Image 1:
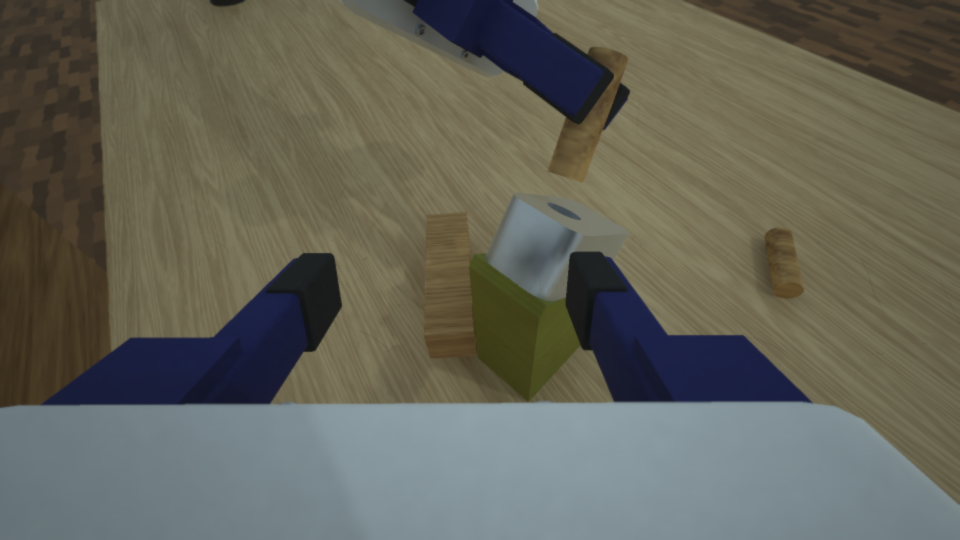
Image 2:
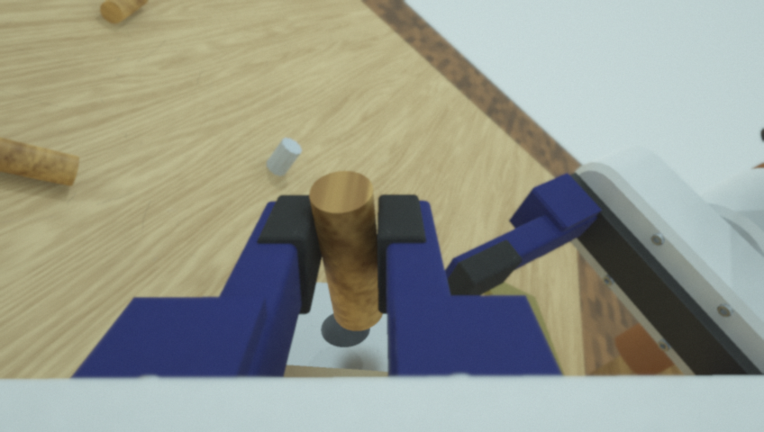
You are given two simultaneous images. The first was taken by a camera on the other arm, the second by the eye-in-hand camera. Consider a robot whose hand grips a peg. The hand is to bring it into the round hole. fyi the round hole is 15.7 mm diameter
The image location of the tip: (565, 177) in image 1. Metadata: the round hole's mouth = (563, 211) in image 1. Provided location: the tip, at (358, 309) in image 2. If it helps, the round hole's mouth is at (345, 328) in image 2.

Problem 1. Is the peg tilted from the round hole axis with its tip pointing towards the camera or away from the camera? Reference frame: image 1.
towards
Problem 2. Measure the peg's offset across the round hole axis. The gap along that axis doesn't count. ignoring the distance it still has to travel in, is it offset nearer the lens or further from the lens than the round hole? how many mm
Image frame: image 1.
nearer the lens, 3.0 mm
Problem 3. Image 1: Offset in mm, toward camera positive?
3.0 mm
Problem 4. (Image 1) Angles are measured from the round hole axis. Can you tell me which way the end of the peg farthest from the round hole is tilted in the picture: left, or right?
Left
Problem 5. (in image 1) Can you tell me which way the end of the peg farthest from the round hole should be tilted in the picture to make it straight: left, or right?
Right
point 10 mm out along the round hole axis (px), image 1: (575, 189)
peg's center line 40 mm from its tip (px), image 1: (602, 72)
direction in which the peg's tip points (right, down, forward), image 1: [-0.29, 0.92, 0.26]
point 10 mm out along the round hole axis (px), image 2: (344, 305)
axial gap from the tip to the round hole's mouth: 12.9 mm
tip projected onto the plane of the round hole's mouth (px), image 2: (359, 339)
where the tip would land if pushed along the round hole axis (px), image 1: (550, 206)
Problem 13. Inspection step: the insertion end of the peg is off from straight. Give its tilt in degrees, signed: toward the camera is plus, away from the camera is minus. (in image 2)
-8°
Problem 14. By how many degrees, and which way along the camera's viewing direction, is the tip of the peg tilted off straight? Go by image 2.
8° away from the camera
